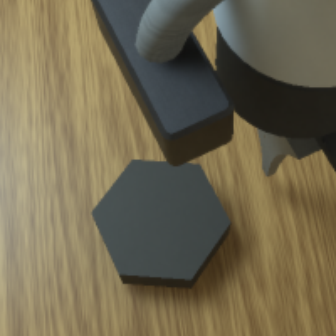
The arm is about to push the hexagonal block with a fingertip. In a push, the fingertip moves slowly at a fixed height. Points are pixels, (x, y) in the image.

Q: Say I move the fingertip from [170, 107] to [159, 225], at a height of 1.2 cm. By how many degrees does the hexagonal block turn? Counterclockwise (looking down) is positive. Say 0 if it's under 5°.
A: 0
